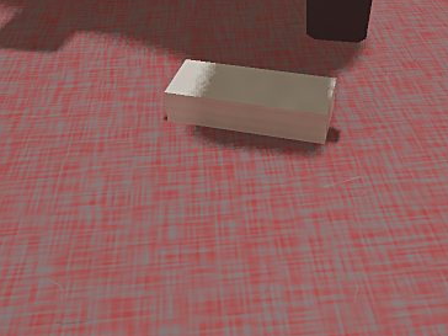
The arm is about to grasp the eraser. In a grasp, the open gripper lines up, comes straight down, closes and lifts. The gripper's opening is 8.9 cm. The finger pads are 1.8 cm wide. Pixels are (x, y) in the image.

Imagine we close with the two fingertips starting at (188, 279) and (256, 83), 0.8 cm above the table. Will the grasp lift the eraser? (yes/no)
no
